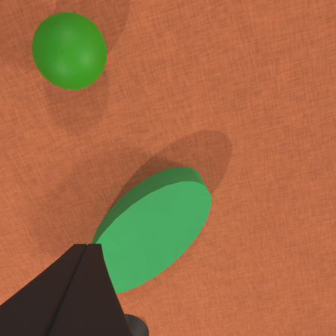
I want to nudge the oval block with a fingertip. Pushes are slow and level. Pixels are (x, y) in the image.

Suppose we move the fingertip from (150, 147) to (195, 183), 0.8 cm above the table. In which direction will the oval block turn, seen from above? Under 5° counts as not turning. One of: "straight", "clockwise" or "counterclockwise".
clockwise
